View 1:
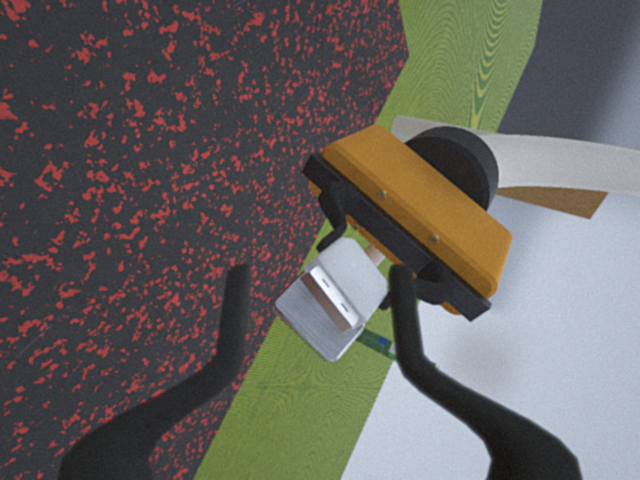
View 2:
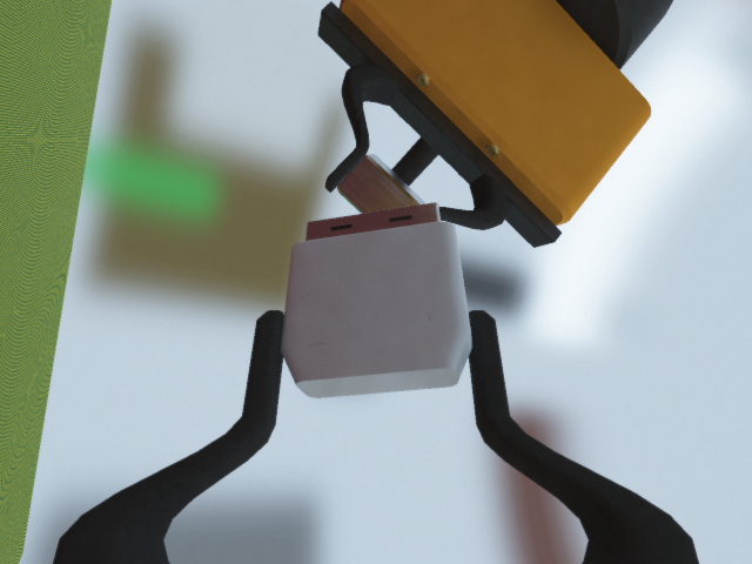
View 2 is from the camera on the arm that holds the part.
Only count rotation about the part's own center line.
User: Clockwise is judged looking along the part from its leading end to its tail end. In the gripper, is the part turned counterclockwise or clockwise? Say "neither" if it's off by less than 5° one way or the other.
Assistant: Clockwise
